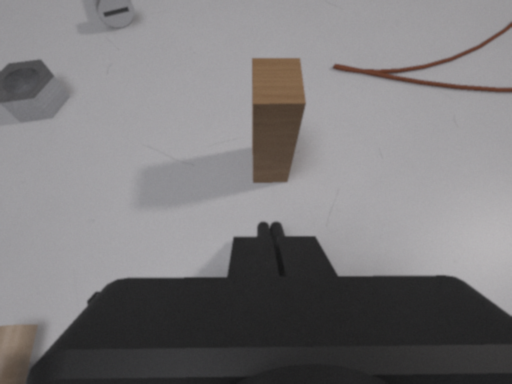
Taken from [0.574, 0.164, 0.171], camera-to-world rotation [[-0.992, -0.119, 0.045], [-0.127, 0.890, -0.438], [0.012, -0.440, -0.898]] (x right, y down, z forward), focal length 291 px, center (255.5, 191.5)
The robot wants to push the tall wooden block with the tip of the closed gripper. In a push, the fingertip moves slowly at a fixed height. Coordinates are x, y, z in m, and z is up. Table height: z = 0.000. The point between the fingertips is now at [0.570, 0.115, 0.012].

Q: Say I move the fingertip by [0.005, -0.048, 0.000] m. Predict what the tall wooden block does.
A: It slides along with almost no turn.

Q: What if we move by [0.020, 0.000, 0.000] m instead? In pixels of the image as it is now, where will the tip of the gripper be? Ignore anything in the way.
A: [233, 234]
